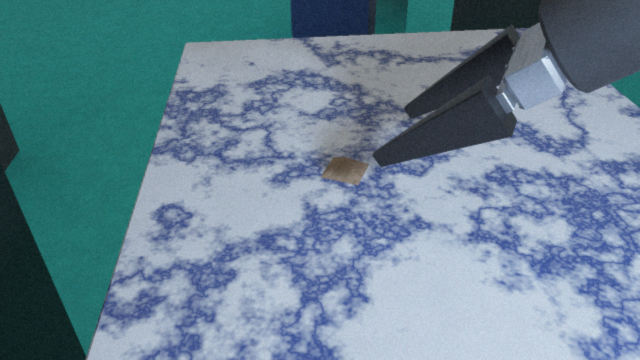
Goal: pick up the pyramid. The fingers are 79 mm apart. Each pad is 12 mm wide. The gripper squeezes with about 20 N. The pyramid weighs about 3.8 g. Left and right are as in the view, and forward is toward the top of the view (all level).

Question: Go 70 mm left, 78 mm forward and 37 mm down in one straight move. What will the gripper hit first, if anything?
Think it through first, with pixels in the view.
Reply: Path of the gripper's tip: (393, 134) to (312, 127)
Height above the table: 48 mm to 11 mm
Nothing is in the way.
Answer: Nothing
